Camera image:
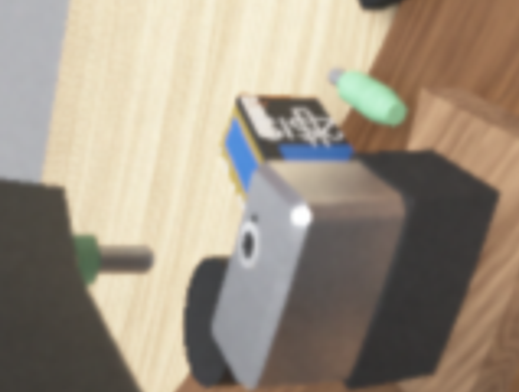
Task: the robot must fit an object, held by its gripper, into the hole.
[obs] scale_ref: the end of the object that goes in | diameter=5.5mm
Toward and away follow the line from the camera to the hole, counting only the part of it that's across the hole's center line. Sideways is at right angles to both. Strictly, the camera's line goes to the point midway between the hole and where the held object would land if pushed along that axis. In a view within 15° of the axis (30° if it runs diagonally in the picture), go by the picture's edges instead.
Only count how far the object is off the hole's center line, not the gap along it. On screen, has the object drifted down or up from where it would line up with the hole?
Down

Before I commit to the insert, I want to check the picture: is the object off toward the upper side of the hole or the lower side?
It's off toward the lower side in the picture.

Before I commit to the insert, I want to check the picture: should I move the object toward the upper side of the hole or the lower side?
Move it toward the upper side in the picture.

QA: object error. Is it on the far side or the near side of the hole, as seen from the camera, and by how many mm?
Near side, 4.4 mm
